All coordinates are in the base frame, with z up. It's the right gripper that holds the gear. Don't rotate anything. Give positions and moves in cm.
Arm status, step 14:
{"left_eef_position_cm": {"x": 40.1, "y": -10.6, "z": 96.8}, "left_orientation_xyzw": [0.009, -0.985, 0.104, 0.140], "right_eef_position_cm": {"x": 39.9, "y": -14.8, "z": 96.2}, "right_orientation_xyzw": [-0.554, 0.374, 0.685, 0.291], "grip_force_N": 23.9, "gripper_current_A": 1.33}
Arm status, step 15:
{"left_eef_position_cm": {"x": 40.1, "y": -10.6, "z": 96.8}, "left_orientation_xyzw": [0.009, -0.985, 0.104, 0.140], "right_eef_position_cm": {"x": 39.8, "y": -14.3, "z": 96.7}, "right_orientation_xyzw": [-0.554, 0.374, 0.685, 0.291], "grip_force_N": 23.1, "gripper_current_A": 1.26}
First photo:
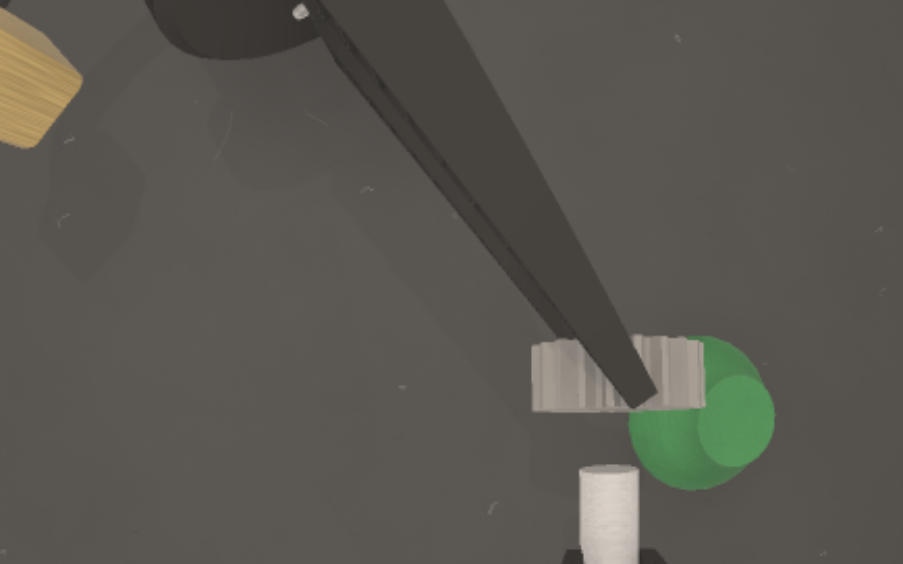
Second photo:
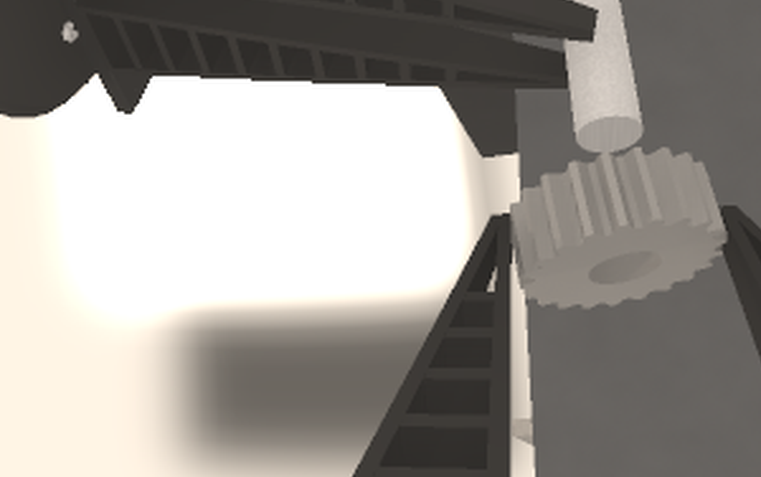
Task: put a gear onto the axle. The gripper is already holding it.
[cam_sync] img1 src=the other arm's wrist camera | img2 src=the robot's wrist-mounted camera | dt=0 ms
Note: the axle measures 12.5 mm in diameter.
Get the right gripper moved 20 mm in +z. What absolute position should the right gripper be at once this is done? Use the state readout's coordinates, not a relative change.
{"x": 39.8, "y": -14.3, "z": 98.7}
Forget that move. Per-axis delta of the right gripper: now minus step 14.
{"x": -0.1, "y": 0.5, "z": 0.5}
